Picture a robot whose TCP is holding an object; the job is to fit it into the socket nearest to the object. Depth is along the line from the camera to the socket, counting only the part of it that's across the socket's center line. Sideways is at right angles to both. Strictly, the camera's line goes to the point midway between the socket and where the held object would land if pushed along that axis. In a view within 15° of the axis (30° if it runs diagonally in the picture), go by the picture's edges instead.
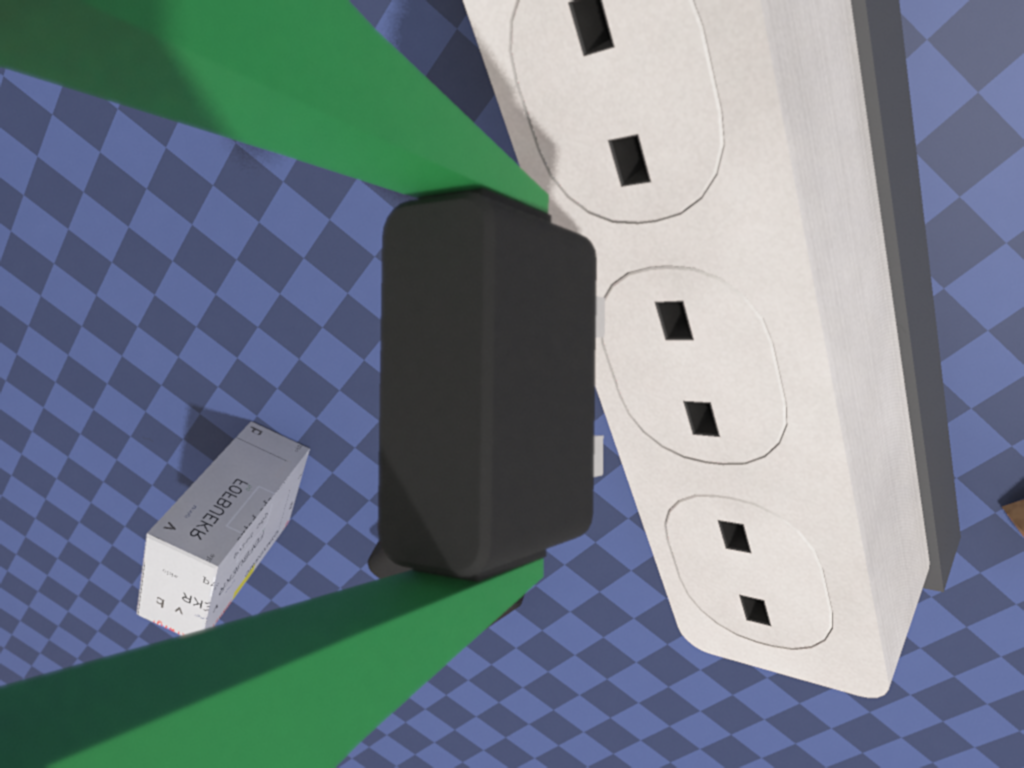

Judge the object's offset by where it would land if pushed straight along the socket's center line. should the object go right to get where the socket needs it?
yes
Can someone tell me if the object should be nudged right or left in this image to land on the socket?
It should be nudged right.
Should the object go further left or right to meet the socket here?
right
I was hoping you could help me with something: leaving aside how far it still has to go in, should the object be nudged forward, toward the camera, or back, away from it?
back
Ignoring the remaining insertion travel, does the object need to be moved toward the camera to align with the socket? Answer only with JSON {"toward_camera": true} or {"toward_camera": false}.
{"toward_camera": false}
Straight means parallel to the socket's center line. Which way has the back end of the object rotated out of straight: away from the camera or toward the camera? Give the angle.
Toward the camera, 31°
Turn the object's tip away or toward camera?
toward
